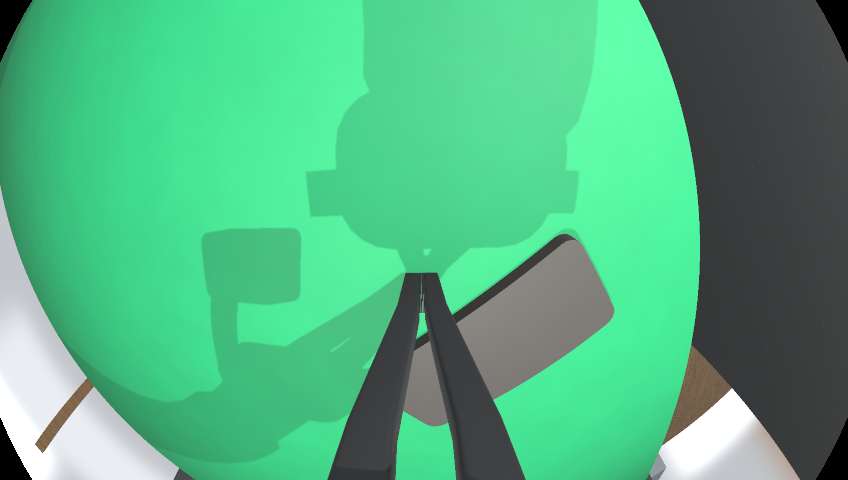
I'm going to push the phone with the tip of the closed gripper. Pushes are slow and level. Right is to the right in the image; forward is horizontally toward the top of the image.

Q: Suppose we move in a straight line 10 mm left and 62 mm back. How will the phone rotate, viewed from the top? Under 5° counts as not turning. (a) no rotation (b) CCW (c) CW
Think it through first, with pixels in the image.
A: The push goes from (421, 281) to (405, 372).
In the image, it goes mostly down.
The center of mass is at (492, 352).
The push's line passes left of the center of mass.
Pushing down, left of the center of mass, turns it counterclockwise.
Answer: b

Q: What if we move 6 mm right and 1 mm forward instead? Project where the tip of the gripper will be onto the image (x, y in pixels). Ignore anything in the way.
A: (433, 279)
